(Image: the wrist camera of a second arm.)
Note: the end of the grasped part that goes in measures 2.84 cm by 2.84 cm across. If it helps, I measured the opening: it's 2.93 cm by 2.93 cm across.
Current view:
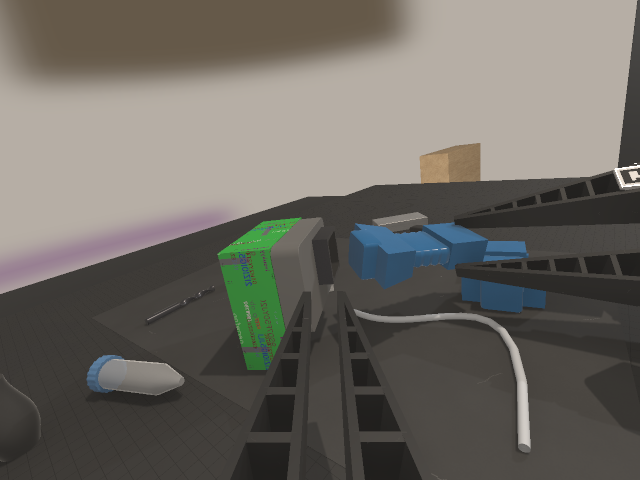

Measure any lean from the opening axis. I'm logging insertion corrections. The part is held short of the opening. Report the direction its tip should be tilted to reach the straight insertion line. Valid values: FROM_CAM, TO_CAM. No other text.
FROM_CAM

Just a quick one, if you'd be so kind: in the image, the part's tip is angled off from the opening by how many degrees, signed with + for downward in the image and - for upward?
+2°

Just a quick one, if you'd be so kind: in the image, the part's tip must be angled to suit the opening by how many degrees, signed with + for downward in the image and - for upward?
-2°

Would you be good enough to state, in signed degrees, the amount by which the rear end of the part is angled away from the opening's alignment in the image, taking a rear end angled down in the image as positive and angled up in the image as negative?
-2°

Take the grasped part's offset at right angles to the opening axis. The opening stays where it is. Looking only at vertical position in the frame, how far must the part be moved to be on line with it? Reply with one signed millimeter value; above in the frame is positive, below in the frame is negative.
+2.1 mm

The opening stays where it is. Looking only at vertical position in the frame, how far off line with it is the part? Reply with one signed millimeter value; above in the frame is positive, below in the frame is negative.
-2.1 mm
